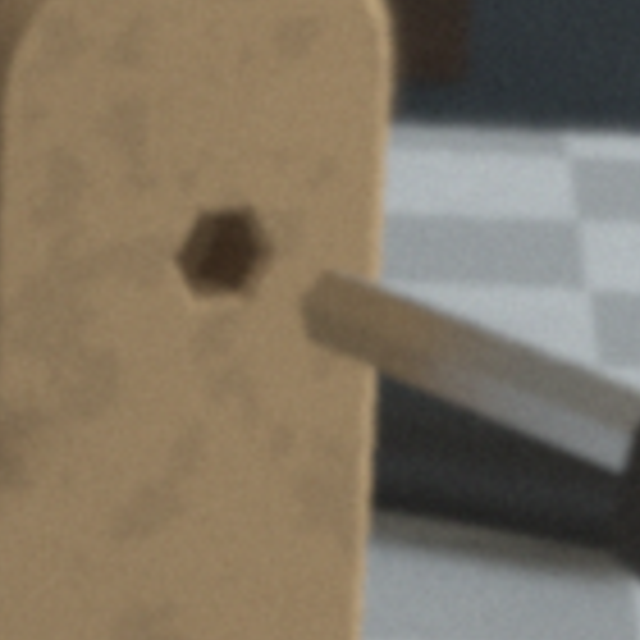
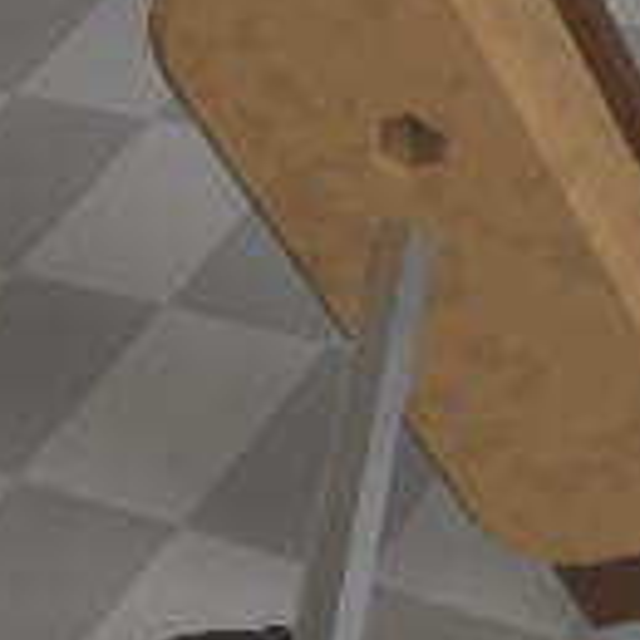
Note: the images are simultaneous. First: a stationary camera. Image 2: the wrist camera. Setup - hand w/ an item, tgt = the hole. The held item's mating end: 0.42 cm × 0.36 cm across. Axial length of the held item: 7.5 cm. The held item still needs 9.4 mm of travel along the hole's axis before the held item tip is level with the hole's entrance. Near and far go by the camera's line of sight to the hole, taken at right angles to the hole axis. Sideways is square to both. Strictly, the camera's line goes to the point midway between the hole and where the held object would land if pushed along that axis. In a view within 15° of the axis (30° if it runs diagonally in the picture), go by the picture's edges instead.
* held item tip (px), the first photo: (330, 306)
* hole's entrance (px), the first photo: (222, 257)
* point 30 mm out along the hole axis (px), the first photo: (536, 412)
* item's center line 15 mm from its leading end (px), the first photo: (497, 374)
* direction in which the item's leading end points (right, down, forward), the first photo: [-0.63, -0.17, 0.76]
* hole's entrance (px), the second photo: (407, 148)
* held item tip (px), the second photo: (402, 238)
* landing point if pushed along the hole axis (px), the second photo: (420, 147)
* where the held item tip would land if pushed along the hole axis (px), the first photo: (237, 261)
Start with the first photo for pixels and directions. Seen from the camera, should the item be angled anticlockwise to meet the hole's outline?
Yes
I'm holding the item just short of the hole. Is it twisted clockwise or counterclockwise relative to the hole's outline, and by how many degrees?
Clockwise, 17 degrees.
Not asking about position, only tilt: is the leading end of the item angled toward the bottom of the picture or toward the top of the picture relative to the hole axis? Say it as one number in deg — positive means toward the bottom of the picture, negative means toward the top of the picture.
2
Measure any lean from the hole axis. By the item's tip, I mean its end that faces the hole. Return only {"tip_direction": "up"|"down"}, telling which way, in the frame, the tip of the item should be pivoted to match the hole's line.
{"tip_direction": "up"}
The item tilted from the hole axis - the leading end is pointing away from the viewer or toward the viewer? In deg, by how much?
0 deg
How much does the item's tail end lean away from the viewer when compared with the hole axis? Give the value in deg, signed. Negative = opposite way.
0
